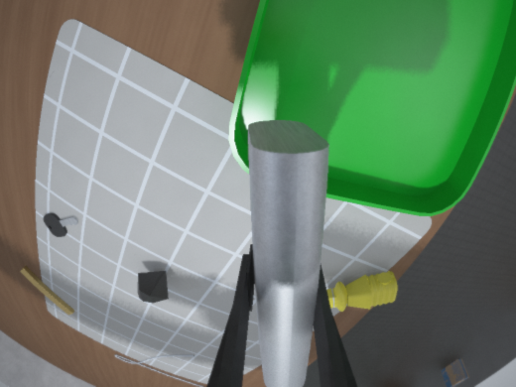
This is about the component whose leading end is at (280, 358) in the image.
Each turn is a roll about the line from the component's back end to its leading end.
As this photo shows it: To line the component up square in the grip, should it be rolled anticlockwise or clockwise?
Clockwise
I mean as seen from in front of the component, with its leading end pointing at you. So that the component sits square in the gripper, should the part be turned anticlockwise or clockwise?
Anticlockwise
